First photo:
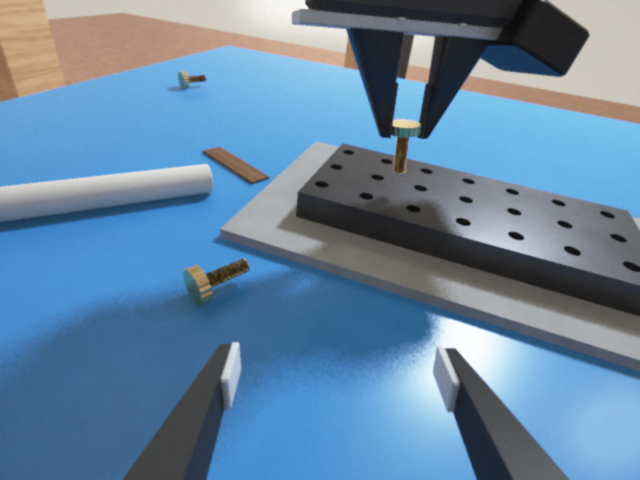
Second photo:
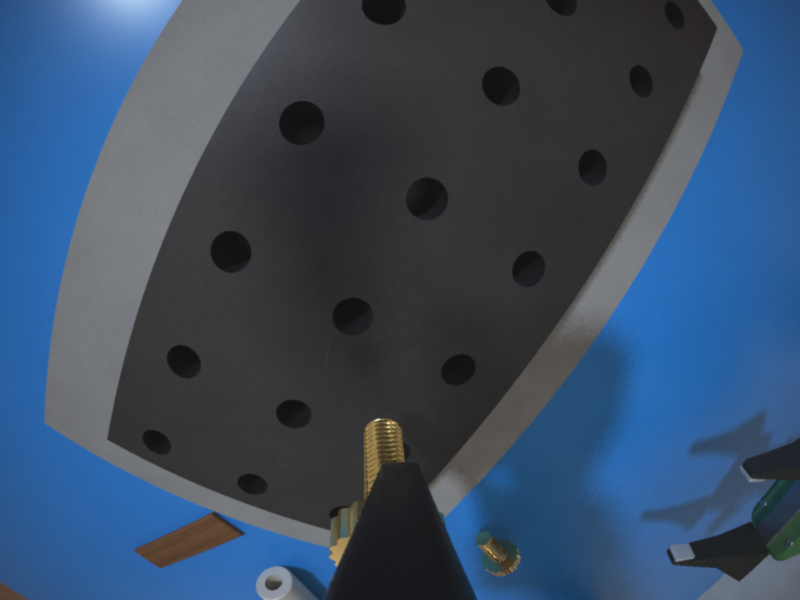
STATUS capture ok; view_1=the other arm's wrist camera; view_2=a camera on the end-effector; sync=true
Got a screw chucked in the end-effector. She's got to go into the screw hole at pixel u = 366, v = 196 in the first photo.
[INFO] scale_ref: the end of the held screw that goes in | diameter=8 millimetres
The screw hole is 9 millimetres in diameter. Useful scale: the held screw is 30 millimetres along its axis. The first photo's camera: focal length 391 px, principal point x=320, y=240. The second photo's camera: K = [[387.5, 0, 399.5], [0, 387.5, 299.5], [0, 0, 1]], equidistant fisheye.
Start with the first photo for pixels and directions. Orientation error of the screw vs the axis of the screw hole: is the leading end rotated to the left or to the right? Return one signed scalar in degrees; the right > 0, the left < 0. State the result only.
6

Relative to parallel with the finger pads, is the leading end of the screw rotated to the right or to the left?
Right

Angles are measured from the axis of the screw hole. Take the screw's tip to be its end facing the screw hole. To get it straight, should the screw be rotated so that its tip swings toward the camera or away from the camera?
Away from the camera

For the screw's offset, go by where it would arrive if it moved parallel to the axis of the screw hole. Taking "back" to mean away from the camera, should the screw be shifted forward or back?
forward

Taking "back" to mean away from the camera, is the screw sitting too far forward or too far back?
too far back

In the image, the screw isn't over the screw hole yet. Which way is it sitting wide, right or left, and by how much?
Right, 16.8 mm

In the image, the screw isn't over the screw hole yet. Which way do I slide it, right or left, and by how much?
Left, 16.8 mm
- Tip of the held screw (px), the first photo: x=399, y=171
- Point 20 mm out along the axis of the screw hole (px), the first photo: x=371, y=167
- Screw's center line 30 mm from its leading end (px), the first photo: x=404, y=123
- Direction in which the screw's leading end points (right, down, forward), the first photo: [0.00, 0.86, 0.52]
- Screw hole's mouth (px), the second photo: x=394, y=453
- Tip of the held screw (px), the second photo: x=382, y=430
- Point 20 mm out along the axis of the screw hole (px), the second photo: x=408, y=508
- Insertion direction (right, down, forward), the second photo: [-0.17, -0.34, 0.92]
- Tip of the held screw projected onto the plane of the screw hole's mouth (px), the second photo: x=375, y=393
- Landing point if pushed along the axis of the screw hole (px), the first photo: x=394, y=191

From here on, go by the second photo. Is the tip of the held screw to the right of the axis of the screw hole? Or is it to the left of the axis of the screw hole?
Left

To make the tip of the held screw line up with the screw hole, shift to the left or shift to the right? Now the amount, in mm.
Right, 1.5 mm

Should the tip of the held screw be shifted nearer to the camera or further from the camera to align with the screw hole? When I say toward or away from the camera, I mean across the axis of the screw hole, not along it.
Further
